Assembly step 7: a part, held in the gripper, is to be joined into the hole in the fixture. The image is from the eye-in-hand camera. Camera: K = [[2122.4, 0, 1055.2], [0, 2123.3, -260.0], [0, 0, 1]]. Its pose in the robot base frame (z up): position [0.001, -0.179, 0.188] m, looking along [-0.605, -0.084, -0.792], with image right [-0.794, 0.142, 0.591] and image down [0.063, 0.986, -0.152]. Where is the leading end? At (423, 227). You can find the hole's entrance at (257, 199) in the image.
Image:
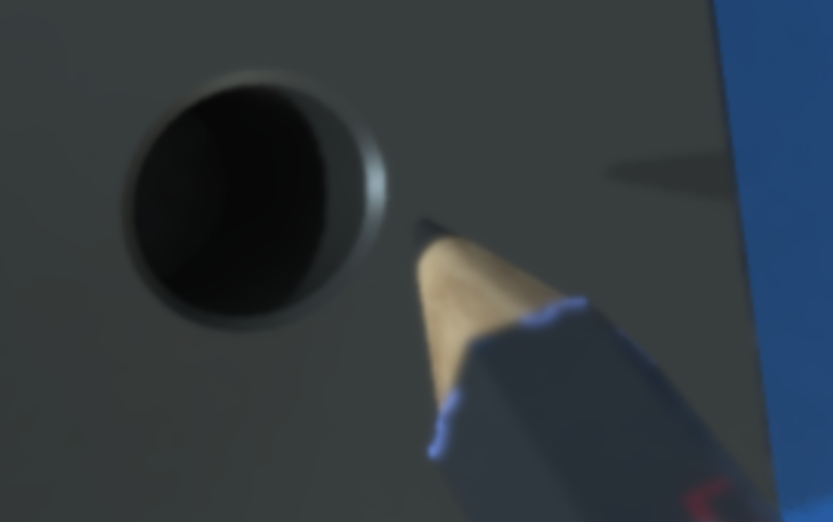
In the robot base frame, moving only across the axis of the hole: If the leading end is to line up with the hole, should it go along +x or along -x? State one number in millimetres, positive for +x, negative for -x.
6
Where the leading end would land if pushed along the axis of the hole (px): (367, 223)
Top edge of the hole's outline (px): (276, 83)
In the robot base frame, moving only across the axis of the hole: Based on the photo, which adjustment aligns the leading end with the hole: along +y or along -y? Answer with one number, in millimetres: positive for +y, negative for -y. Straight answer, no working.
-2
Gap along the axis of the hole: 9 mm
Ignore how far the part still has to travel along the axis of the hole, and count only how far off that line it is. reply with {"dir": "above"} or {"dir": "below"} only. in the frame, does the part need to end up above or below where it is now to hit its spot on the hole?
{"dir": "above"}
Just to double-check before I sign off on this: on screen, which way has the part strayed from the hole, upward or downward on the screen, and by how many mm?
Downward, 1 mm
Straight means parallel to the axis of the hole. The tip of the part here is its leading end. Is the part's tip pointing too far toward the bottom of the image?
No
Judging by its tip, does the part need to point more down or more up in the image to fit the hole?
down
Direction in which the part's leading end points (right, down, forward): [-0.50, -0.18, 0.84]
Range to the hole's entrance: 13.0 cm
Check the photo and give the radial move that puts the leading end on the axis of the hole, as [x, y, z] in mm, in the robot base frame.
[5.9, -2.5, 0.0]
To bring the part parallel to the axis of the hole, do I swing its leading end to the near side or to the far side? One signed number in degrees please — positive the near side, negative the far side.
2
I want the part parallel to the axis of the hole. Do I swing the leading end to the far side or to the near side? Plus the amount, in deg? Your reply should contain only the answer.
Near side, 2°
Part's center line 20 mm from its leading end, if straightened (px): (574, 240)
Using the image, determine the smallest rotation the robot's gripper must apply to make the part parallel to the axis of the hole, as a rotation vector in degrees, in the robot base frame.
[19, -7, 0]
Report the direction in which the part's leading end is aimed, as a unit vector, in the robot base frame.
[-0.12, -0.32, -0.94]
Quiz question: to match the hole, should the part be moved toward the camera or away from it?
Toward it
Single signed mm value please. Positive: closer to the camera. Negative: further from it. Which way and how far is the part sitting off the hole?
-6
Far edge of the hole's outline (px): (371, 208)
